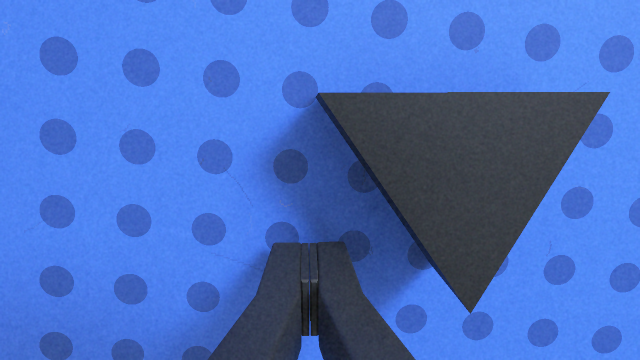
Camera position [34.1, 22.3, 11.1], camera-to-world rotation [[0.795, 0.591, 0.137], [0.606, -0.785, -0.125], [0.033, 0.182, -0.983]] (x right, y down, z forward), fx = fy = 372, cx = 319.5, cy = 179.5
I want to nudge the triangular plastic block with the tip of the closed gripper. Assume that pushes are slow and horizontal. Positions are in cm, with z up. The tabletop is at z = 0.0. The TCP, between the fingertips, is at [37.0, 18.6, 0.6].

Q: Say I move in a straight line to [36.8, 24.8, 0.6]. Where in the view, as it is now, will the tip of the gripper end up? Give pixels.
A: [435, 98]

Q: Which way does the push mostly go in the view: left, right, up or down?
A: up

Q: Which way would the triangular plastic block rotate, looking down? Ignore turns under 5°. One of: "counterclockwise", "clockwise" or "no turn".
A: clockwise
